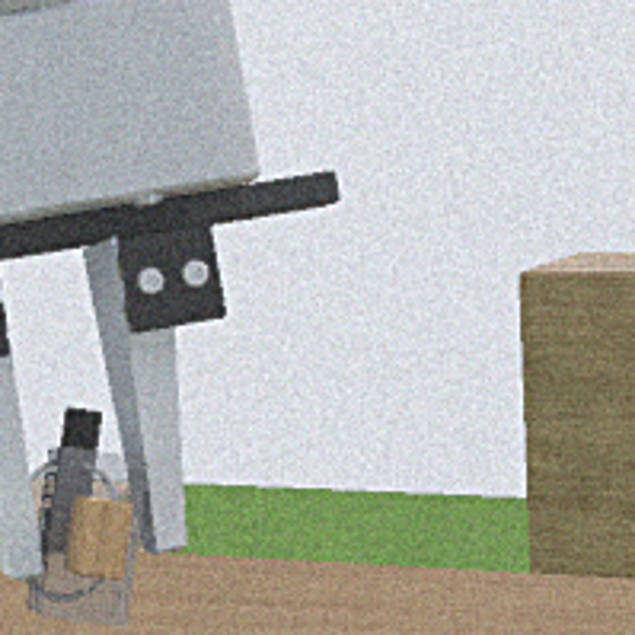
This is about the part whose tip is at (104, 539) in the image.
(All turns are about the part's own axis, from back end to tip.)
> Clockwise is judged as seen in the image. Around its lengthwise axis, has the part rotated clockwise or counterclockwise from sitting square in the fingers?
Clockwise

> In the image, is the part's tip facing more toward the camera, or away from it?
Toward
